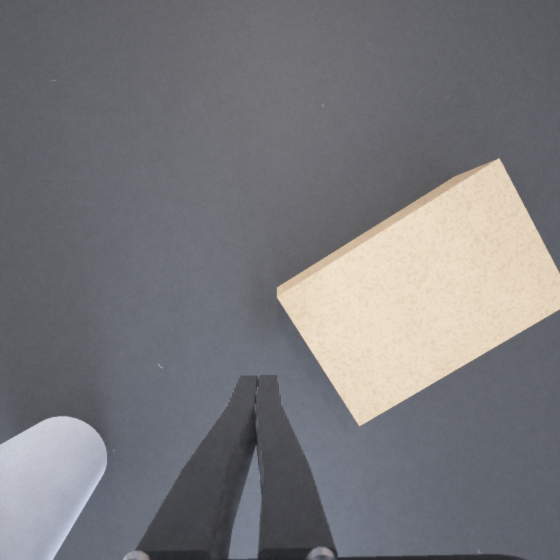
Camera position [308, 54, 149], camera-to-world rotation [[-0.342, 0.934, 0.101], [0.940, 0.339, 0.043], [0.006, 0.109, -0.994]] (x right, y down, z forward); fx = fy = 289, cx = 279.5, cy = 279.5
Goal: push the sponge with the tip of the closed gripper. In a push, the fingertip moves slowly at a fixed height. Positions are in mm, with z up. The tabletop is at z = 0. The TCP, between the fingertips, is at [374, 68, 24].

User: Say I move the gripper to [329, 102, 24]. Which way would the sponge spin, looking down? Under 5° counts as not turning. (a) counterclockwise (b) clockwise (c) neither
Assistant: c

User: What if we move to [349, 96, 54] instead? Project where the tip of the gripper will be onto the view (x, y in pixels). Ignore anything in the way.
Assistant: [351, 403]

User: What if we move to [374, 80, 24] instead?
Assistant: [283, 403]
